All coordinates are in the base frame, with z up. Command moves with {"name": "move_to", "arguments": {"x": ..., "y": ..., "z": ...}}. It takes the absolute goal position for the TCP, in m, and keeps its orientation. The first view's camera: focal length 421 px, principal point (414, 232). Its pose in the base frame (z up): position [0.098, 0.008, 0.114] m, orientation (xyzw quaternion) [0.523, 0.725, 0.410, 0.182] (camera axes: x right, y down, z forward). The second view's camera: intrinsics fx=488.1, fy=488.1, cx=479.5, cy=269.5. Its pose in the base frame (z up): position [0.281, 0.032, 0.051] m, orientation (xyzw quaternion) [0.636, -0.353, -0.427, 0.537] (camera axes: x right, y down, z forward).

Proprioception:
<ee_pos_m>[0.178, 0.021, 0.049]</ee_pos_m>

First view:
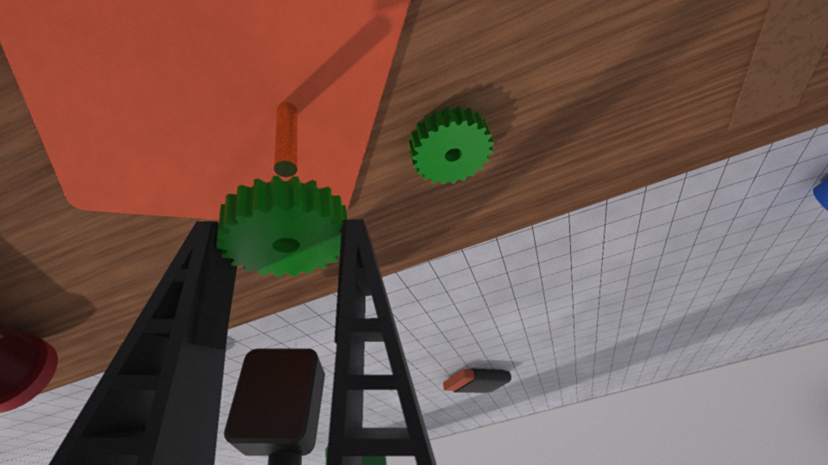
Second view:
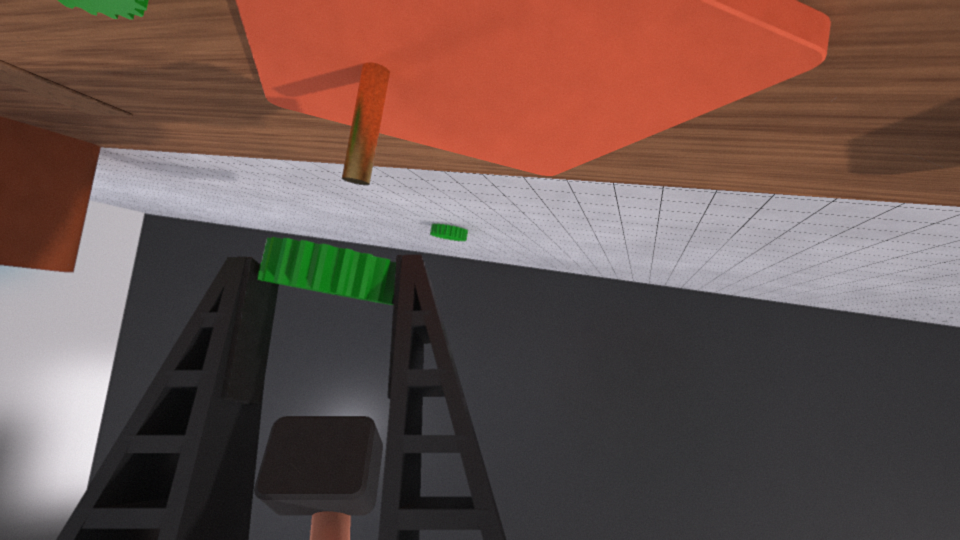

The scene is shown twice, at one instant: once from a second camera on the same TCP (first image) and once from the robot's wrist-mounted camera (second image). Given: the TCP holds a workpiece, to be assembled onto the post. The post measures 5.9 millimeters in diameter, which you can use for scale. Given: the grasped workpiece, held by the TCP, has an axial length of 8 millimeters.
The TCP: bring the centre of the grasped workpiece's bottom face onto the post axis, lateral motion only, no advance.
{"name": "move_to", "arguments": {"x": 0.178, "y": 0.021, "z": 0.049}}
